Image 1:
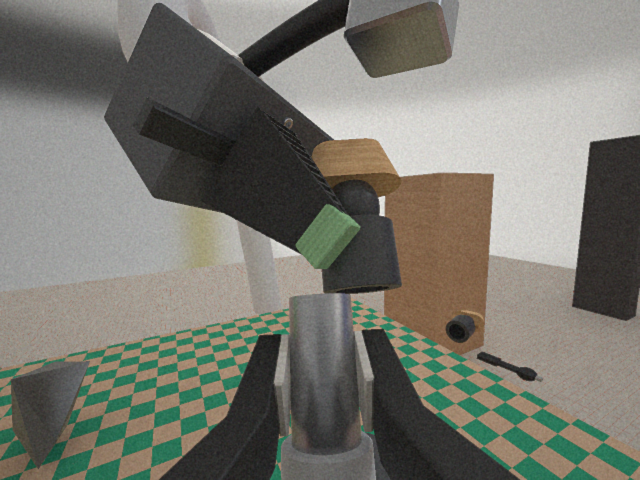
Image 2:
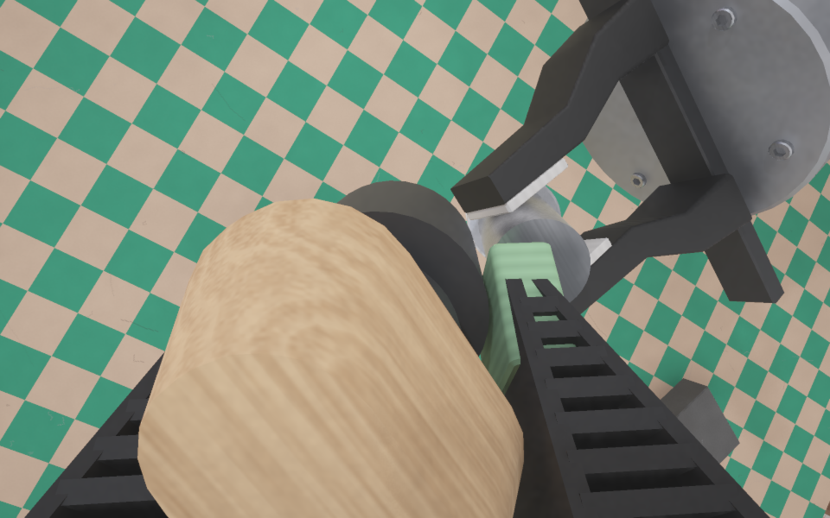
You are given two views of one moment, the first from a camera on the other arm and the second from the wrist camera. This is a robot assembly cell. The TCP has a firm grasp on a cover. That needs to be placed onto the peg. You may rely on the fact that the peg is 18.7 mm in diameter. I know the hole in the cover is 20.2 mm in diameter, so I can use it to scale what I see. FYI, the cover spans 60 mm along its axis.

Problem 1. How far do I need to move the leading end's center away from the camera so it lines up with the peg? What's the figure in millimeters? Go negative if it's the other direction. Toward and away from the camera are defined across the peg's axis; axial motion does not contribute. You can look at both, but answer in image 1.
-22.9
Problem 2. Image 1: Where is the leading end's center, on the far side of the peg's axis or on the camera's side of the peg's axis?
Far side
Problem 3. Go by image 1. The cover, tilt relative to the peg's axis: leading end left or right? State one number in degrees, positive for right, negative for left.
1
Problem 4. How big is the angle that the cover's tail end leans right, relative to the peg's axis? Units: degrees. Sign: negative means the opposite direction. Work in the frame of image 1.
-1
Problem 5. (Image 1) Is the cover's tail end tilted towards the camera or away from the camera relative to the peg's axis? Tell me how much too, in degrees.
0°
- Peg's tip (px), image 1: (319,296)
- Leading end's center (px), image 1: (362,290)
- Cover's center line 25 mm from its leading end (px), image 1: (355,227)
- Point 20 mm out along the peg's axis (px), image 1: (316,234)
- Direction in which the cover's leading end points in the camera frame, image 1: [0.07, 0.96, -0.28]
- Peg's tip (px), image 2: (539,267)
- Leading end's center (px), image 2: (395,260)
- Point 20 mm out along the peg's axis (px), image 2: (563,308)
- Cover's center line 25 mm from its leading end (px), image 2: (380,318)
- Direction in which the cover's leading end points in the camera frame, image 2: [0.04, -0.31, 0.95]
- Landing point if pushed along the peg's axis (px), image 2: (397,254)
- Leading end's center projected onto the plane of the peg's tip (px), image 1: (363,300)
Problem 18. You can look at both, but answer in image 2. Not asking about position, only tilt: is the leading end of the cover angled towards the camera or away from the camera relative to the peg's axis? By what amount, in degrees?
1° towards
